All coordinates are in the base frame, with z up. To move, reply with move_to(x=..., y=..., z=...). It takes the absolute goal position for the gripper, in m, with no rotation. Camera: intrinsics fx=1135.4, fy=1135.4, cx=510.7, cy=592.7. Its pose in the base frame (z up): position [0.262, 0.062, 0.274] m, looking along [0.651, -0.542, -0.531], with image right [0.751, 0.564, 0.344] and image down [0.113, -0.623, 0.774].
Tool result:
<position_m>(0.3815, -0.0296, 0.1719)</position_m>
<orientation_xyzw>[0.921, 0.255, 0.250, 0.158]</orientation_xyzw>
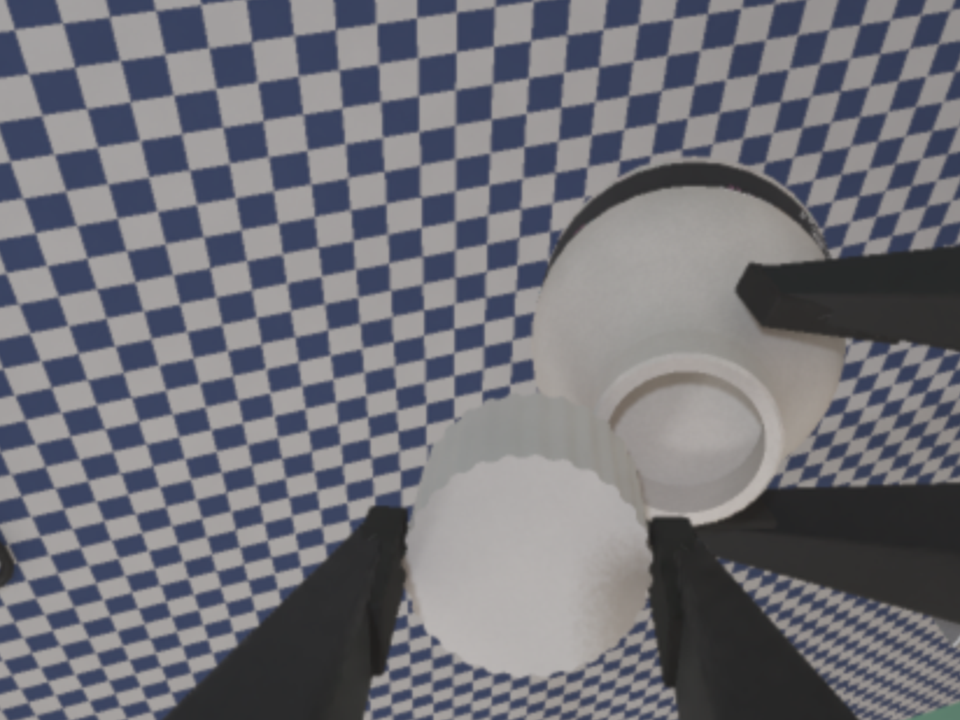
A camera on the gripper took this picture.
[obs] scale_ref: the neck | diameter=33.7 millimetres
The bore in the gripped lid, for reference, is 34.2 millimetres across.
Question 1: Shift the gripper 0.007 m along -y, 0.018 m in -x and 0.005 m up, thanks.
move_to(x=0.3635, y=-0.0366, z=0.1769)
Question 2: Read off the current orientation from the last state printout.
[0.921, 0.255, 0.250, 0.158]
